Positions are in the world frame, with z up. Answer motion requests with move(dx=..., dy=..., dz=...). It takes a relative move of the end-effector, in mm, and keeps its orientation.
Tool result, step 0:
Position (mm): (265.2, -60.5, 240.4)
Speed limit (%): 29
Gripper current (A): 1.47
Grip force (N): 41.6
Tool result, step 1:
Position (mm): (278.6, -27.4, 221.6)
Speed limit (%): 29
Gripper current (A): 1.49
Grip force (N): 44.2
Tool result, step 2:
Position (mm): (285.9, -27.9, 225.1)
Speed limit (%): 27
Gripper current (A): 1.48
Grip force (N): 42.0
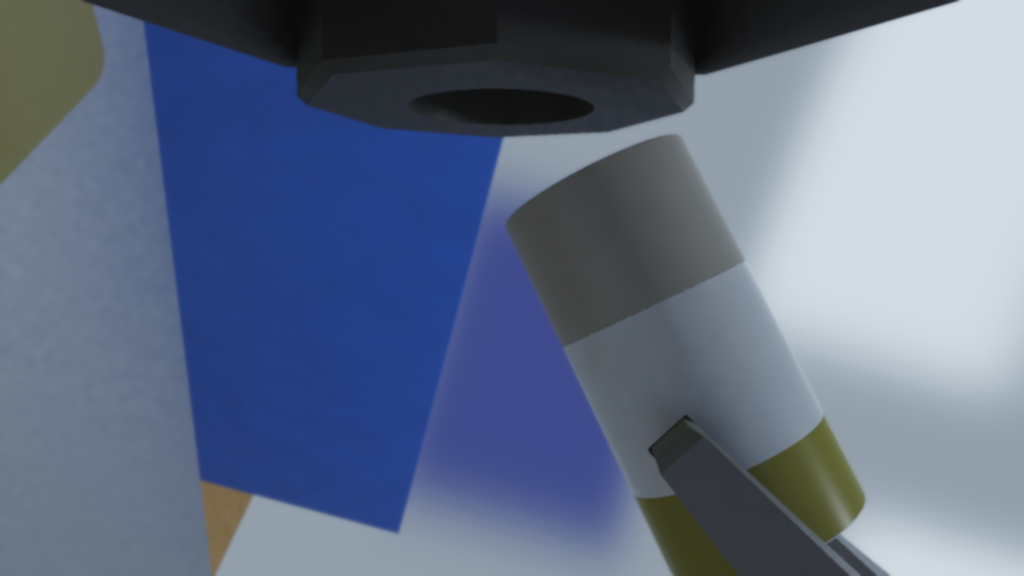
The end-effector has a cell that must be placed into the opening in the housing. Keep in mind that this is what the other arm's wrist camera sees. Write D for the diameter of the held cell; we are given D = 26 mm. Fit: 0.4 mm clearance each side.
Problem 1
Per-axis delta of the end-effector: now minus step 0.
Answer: (20.7, 32.6, -15.3)

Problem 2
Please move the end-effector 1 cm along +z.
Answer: move(dx=0.0, dy=0.0, dz=10.0)
